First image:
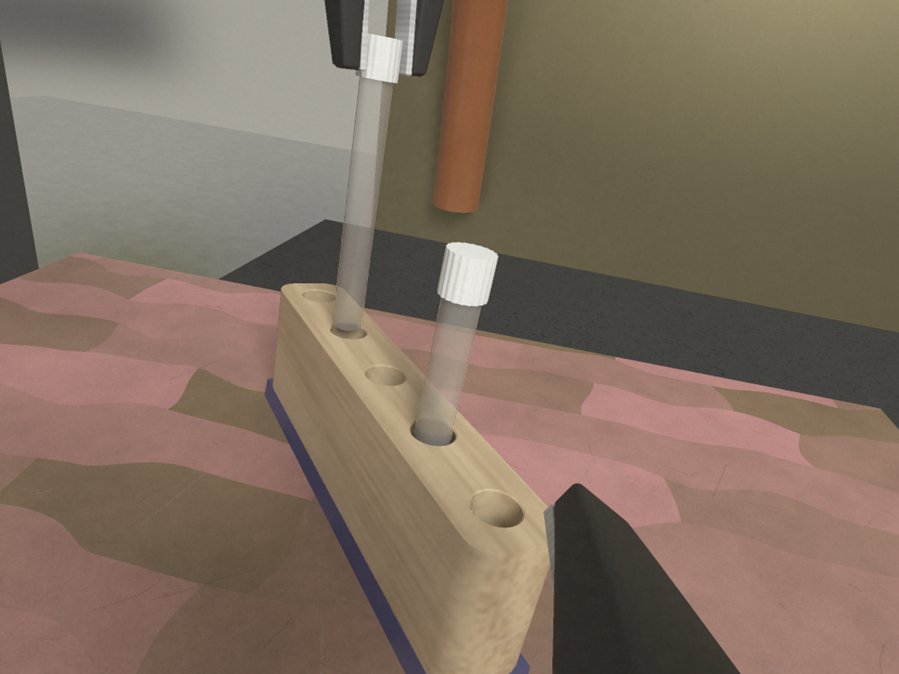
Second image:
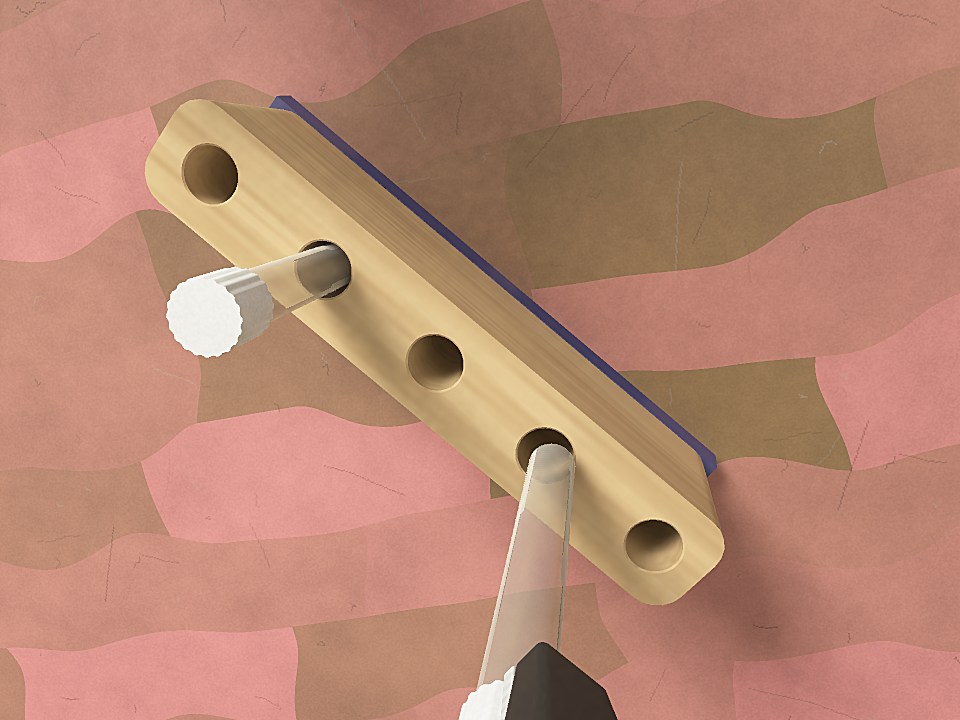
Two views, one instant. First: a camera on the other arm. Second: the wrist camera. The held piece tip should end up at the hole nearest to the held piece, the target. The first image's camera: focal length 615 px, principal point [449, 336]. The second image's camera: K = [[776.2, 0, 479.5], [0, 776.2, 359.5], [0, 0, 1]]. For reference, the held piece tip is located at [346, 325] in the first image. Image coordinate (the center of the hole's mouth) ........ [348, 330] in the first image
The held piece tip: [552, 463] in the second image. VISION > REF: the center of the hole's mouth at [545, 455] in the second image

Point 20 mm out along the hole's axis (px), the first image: [355, 285]
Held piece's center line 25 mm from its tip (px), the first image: [353, 267]
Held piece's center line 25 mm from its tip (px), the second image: [545, 506]
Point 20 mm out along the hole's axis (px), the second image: [537, 487]
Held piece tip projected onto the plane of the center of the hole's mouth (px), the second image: [552, 462]
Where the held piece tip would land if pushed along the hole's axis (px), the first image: [346, 328]
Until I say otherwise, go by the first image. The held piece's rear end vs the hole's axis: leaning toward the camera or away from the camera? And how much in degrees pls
1° away
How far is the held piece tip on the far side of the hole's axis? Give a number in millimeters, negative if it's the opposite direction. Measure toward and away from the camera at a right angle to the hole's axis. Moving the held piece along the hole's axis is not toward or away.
2
